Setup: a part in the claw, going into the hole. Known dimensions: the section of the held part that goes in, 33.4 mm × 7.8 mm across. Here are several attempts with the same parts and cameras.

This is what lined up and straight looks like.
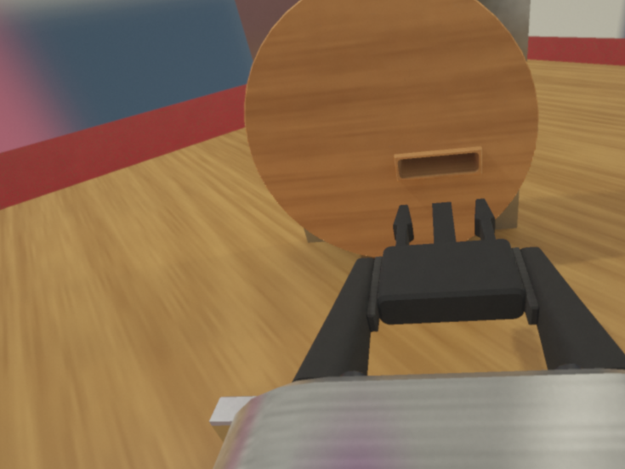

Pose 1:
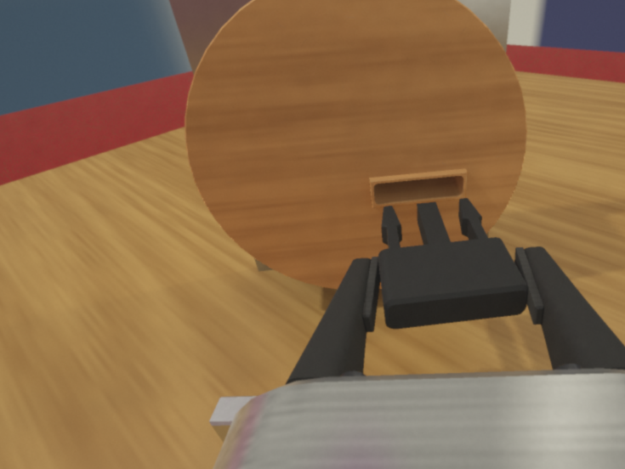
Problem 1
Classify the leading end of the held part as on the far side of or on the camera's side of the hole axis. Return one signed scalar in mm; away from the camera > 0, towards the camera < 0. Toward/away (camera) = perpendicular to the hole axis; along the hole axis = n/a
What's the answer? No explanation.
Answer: 0.1
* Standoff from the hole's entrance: 15.8 mm

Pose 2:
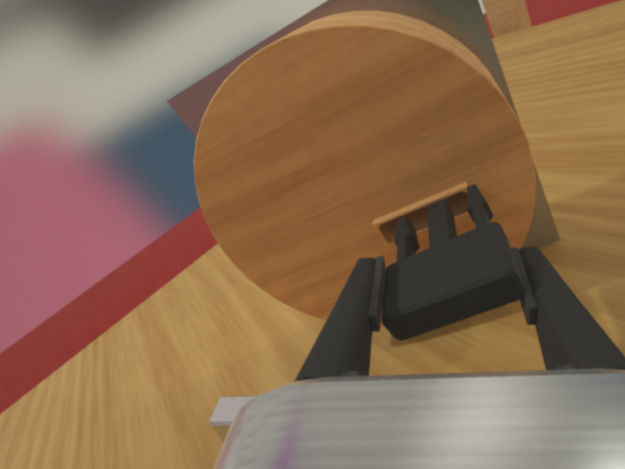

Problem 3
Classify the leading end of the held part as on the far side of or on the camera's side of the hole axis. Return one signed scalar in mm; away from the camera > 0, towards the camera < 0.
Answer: -3.9
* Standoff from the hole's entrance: 1.4 mm

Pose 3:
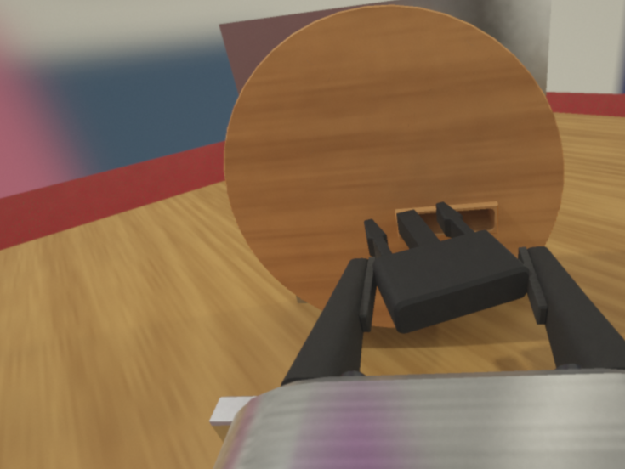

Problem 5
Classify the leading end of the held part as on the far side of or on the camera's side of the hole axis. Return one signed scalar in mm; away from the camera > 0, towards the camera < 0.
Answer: -4.0
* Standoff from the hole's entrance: 5.6 mm

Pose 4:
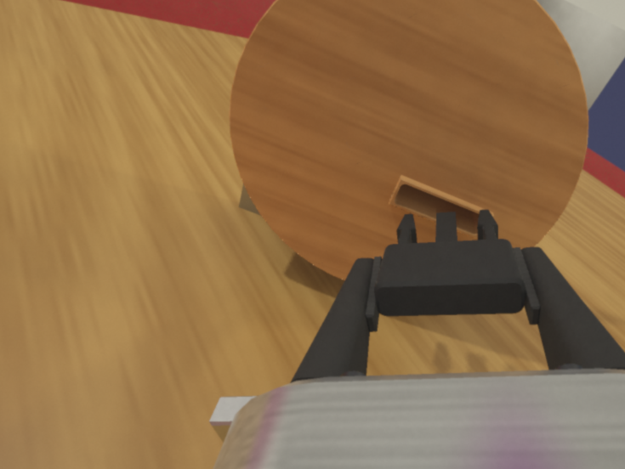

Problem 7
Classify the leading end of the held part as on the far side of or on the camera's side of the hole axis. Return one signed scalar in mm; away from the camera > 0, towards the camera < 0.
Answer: 1.3
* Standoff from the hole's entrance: 5.8 mm

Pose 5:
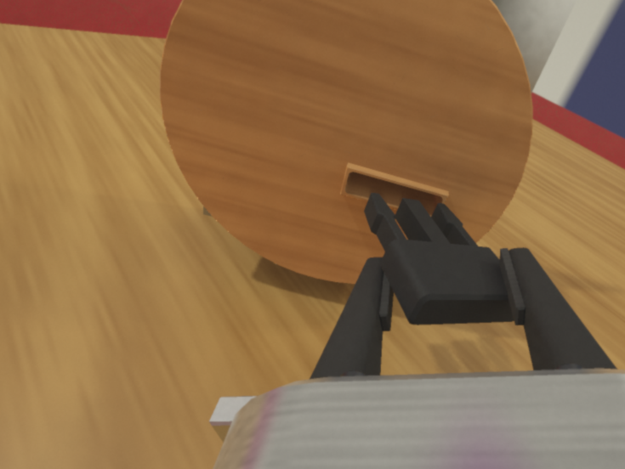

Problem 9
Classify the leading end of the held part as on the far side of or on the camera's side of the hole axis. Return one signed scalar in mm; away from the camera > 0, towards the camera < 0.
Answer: 1.0
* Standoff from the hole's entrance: 6.4 mm

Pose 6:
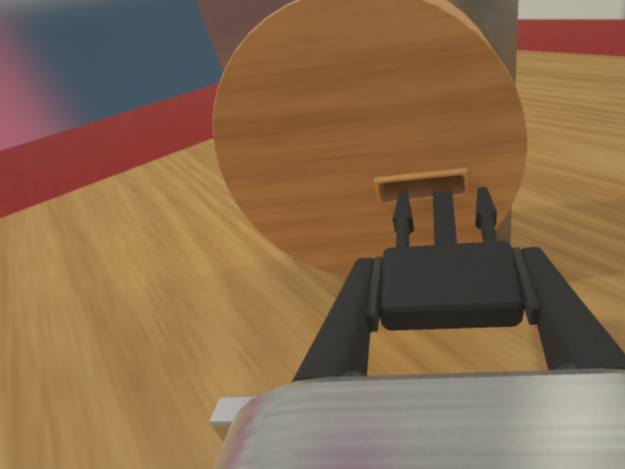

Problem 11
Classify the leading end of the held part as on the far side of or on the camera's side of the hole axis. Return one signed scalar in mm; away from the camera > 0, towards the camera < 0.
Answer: -8.7
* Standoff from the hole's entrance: 23.1 mm

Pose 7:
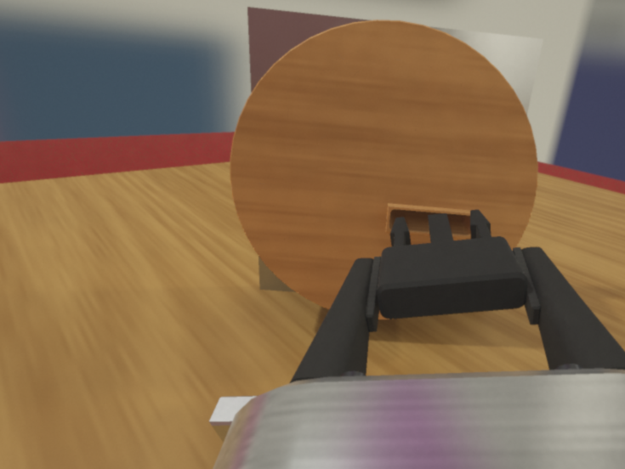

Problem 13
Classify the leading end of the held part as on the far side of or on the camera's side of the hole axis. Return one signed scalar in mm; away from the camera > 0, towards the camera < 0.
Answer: -7.1
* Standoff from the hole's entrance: 19.8 mm
